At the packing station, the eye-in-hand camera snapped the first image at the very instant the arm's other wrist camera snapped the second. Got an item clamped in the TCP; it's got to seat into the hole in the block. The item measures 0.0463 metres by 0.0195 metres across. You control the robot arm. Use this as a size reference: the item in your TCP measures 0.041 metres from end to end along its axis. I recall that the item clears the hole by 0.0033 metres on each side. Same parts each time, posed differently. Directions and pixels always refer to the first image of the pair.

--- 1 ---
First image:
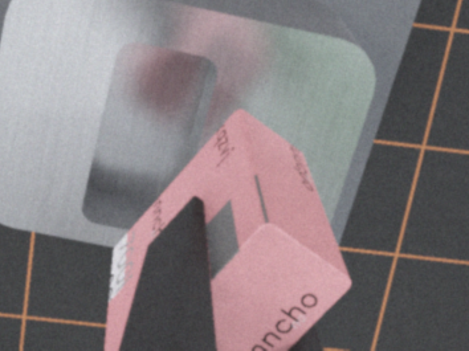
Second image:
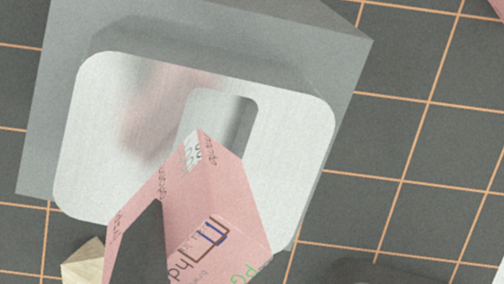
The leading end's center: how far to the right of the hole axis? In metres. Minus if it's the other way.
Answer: 0.0135

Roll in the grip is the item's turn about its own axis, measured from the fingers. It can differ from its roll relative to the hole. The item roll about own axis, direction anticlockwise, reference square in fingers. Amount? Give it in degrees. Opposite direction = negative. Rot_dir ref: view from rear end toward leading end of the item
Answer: 0

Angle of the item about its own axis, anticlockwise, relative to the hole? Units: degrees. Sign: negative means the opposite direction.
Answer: -25

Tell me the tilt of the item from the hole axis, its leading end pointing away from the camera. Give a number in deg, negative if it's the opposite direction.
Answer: 0
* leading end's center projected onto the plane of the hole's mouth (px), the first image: (200, 147)

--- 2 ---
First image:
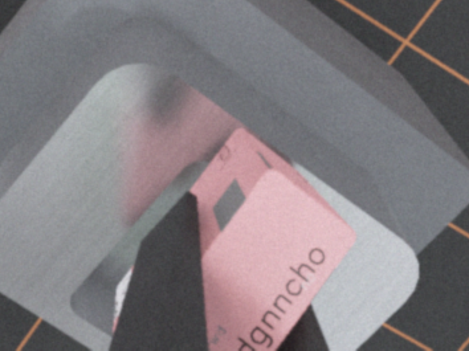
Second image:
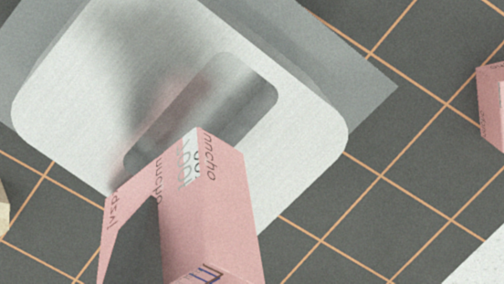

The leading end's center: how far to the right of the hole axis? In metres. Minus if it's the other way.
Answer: 0.0098

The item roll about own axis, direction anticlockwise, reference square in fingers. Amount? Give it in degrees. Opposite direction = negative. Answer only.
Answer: -1

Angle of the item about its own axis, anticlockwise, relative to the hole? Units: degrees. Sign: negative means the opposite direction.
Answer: 0

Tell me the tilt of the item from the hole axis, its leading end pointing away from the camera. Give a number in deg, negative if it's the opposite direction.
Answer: 19
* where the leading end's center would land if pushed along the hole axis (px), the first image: (208, 213)
